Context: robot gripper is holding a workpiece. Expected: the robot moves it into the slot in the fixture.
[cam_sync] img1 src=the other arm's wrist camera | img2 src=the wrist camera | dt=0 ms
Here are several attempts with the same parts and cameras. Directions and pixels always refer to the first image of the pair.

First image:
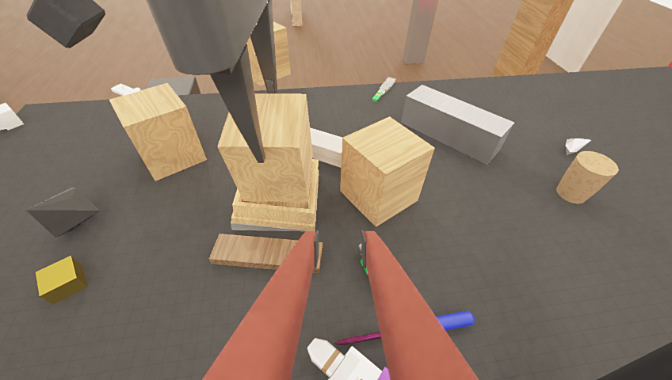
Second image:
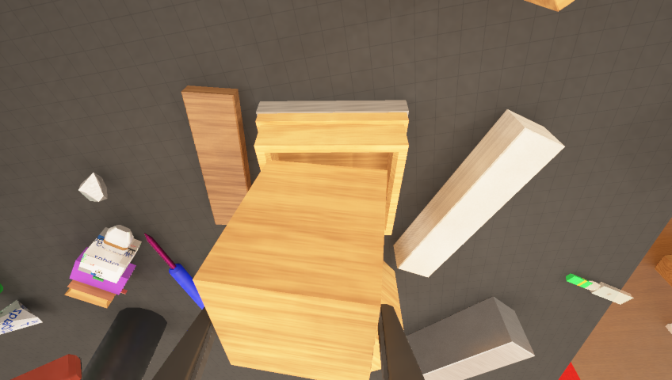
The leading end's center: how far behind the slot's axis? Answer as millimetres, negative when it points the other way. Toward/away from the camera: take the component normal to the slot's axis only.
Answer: -3

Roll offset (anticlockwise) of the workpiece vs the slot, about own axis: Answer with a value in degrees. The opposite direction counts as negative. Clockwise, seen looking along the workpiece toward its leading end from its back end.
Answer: 0

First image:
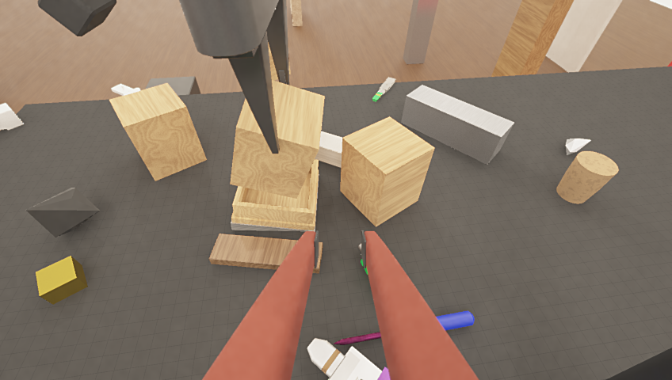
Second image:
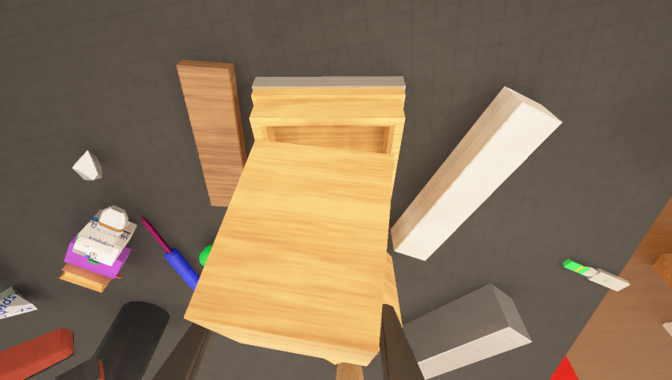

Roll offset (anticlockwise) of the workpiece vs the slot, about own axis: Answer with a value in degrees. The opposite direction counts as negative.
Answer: 0

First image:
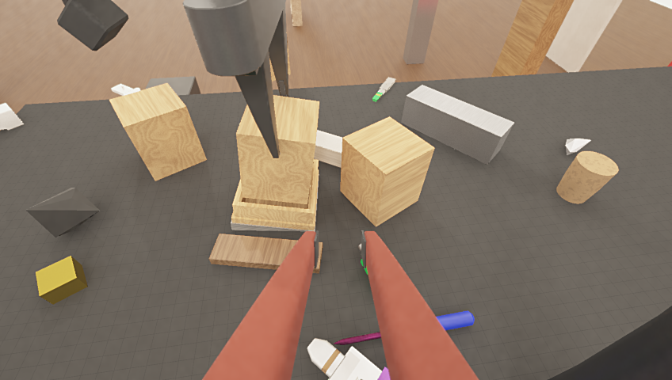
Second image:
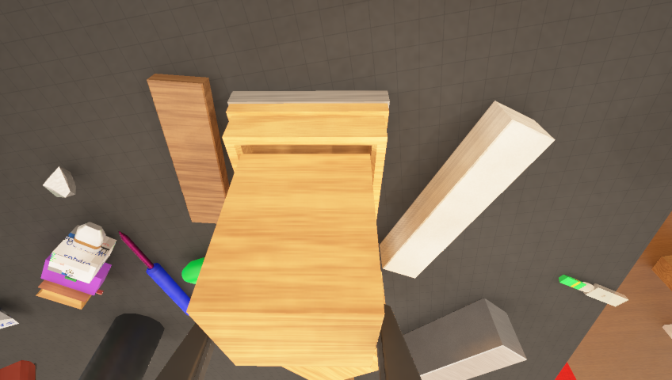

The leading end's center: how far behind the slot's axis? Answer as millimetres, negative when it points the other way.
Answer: 0

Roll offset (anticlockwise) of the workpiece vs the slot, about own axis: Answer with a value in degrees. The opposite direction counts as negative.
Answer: 0

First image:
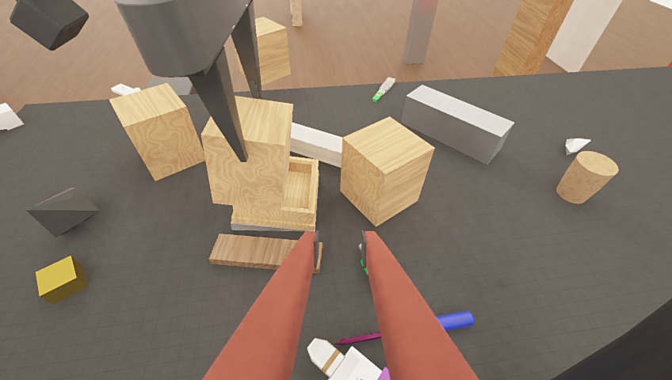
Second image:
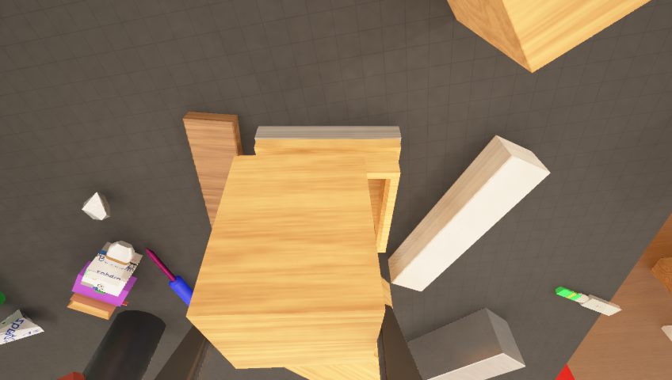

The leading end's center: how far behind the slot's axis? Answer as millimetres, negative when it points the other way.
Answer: -7

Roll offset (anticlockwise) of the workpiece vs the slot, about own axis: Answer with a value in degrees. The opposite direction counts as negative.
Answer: 0

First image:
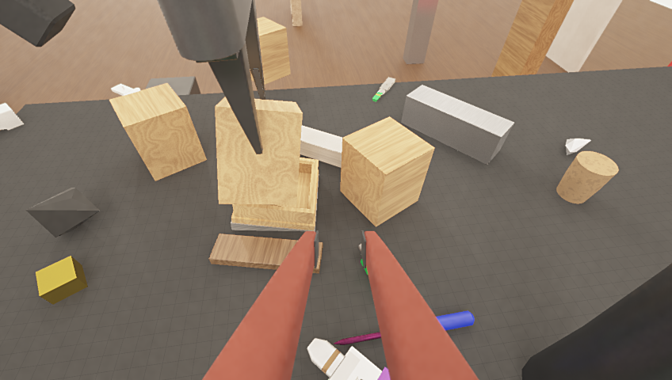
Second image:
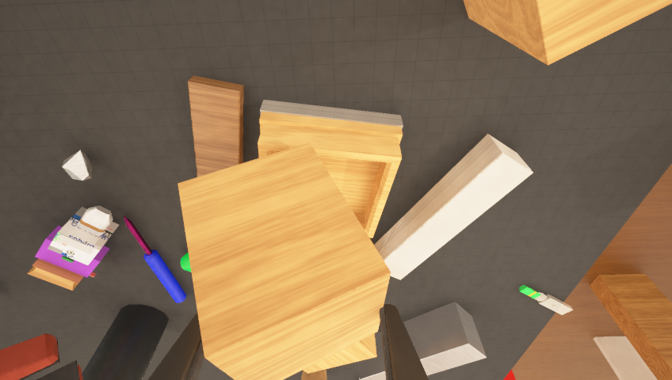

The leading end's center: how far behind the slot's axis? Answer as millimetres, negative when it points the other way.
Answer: -28

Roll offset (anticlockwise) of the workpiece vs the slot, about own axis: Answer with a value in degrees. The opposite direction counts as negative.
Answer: +9

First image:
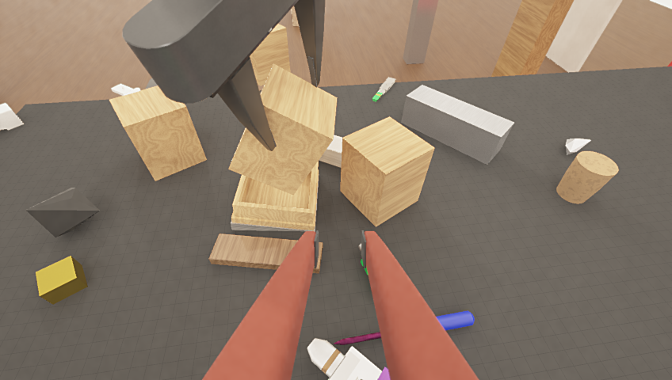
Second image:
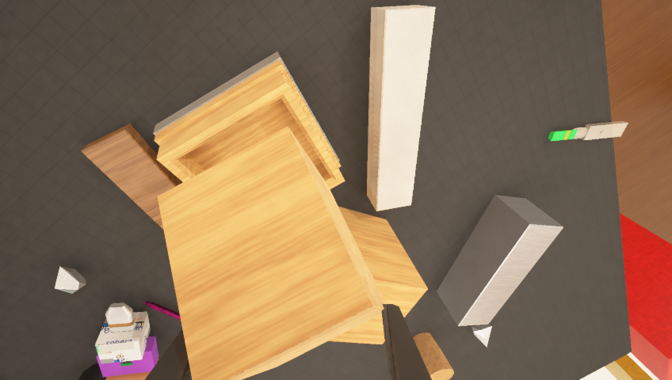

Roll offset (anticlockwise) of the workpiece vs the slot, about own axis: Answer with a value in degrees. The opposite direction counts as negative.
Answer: -2
